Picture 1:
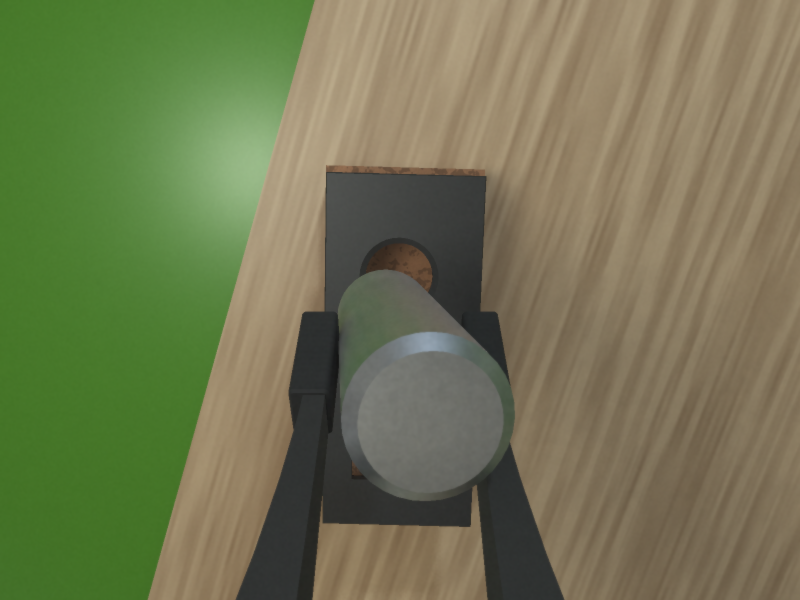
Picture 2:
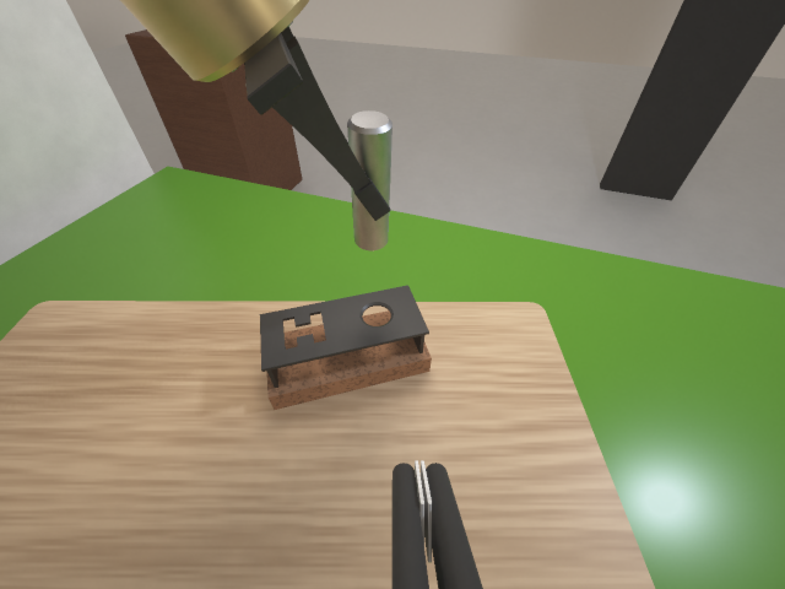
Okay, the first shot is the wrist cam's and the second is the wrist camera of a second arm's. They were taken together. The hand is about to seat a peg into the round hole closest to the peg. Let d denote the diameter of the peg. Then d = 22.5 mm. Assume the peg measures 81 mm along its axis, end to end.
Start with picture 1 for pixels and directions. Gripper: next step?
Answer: Swing the peg's back end 5.5° left, pivoting on its leading end. Shift the peg 3.4 mm right and 0.7 mm up in the image. Then push it straight in.
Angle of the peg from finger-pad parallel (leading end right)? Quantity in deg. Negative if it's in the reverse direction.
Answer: -5.5
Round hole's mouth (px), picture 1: (399, 277)
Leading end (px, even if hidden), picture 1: (384, 315)
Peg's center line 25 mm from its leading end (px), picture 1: (393, 335)
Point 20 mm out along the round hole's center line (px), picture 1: (398, 284)
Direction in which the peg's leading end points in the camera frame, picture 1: [-0.10, -0.15, 0.98]
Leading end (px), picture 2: (371, 241)
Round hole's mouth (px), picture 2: (376, 314)
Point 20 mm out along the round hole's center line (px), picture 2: (375, 296)
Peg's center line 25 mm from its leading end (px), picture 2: (370, 210)
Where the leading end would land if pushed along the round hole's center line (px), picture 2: (374, 311)
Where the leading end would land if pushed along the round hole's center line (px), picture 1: (389, 279)
